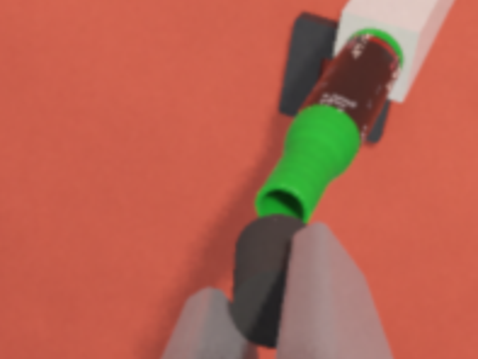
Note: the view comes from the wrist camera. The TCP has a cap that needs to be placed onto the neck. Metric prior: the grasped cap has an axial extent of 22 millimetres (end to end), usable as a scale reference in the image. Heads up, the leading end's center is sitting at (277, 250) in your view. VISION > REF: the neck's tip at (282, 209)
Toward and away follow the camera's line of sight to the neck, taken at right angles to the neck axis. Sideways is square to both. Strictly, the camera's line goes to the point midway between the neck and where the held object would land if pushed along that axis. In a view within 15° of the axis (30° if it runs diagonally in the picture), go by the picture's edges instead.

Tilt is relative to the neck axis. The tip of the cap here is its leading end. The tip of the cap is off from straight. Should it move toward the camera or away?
toward
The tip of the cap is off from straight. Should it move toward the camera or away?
toward
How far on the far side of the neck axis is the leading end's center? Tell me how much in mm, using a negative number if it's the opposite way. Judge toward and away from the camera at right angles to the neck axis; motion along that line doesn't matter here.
+0.9
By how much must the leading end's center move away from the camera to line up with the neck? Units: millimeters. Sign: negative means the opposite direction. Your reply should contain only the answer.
-0.9
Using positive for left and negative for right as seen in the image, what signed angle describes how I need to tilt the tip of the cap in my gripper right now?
-14°
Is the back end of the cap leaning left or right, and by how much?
Right, 14°
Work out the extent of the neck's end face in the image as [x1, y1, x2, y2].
[254, 184, 309, 234]
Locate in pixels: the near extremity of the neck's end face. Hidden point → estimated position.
(293, 189)
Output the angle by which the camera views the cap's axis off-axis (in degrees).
28 deg
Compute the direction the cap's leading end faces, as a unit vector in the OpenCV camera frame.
[0.00, -0.47, 0.88]
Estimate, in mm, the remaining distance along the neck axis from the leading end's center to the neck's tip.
10.8 mm
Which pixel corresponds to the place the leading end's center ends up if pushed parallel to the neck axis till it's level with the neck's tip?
(294, 220)
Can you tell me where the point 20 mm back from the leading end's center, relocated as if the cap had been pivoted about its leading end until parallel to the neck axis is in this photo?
(241, 313)
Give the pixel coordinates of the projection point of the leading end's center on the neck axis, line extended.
(264, 239)
